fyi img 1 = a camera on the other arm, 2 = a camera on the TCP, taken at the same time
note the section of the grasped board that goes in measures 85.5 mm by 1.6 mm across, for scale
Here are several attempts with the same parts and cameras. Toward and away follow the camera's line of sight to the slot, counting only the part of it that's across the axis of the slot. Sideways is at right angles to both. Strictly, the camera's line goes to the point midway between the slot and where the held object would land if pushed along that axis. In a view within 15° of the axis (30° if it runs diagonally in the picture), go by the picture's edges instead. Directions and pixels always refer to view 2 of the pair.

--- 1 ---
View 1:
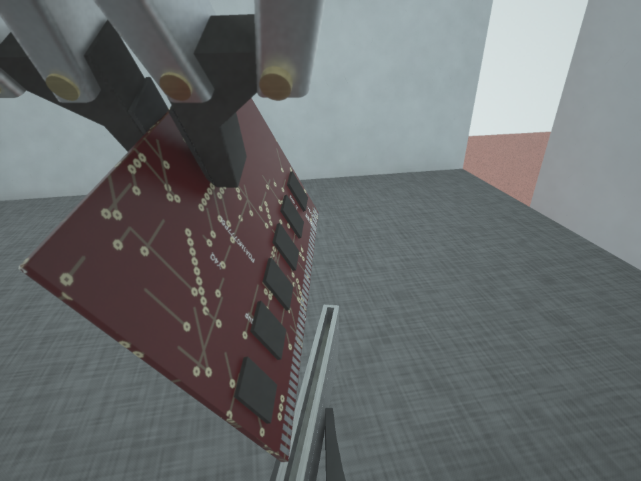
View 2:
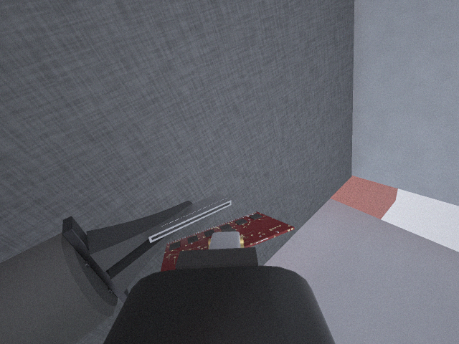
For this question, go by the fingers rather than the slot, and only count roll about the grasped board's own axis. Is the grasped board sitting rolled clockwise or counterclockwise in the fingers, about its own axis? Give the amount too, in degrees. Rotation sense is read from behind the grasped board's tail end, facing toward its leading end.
Counterclockwise, 5.0°

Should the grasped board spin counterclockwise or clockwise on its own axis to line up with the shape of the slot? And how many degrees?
Clockwise, 1.2°

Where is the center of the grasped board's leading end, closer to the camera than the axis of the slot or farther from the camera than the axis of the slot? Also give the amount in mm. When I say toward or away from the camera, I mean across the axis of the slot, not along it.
Farther, 1 mm

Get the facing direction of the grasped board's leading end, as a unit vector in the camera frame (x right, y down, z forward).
[-0.26, 0.04, 0.97]

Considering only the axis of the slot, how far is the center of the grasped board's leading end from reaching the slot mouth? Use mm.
26 mm

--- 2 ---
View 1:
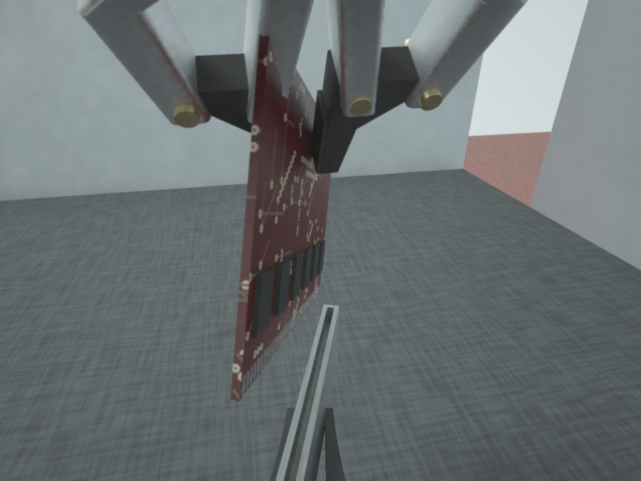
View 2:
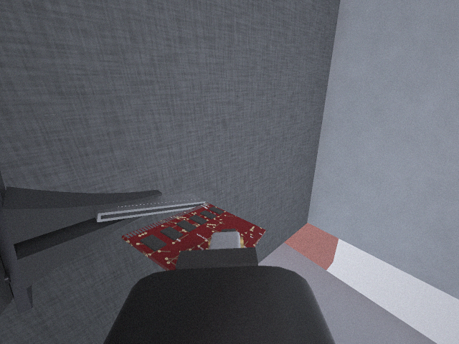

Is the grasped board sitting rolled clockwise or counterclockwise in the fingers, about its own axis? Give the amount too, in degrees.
Clockwise, 18.4°

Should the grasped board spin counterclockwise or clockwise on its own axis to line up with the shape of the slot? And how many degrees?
Counterclockwise, 0.6°

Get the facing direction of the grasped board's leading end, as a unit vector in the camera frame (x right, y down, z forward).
[-0.86, -0.31, 0.39]

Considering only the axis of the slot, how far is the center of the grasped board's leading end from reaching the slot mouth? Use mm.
22 mm

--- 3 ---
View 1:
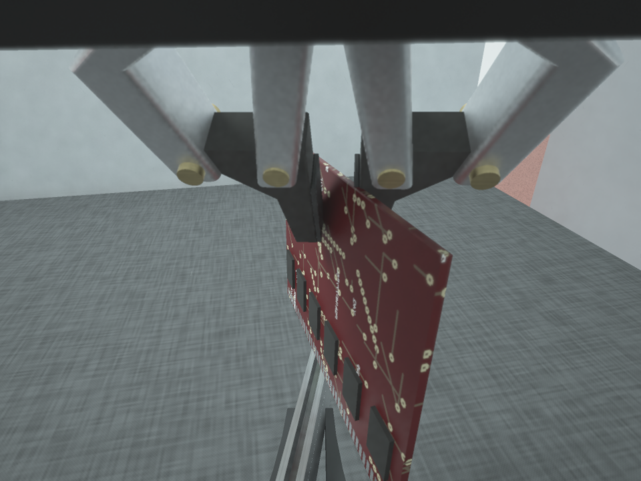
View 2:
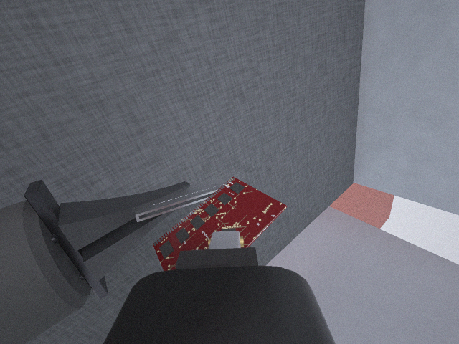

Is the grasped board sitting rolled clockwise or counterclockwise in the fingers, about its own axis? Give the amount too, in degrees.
Counterclockwise, 23.0°

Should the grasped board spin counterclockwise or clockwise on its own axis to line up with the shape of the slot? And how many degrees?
Clockwise, 27.4°

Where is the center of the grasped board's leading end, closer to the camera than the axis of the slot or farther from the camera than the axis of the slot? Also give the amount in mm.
Farther, 3 mm

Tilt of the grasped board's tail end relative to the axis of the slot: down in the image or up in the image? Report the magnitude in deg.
Down, 2.7°

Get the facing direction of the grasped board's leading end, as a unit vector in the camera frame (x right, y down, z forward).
[-0.57, -0.30, 0.76]

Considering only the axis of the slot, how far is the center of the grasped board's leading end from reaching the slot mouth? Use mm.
7 mm

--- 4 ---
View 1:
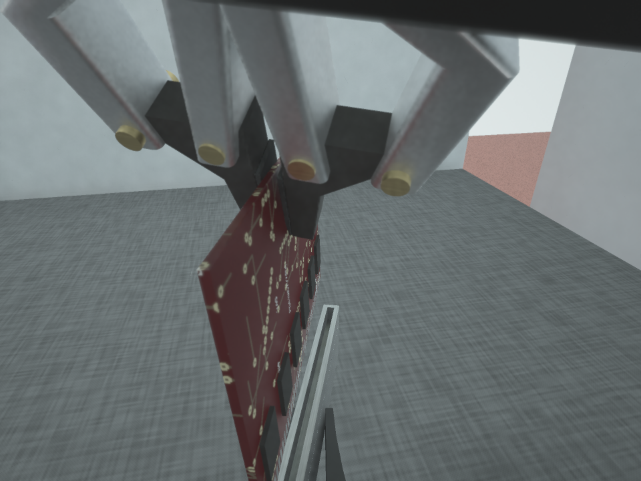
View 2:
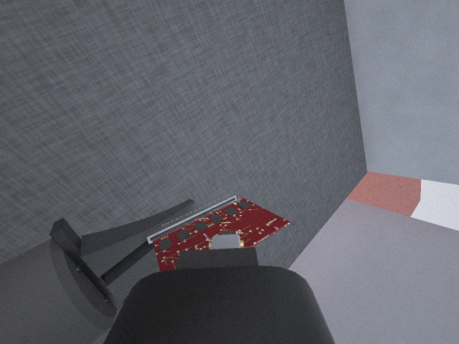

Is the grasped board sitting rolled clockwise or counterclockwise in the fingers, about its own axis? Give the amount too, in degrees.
Counterclockwise, 4.9°

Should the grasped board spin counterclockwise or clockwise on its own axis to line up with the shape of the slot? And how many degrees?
Clockwise, 2.0°

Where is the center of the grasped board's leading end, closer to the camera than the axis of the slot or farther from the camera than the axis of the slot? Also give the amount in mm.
Closer, 3 mm

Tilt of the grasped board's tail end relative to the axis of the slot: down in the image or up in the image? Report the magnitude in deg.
Down, 4.2°

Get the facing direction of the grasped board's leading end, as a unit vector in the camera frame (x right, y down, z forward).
[-0.49, -0.15, 0.86]

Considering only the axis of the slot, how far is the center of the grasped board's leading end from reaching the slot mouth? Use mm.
9 mm
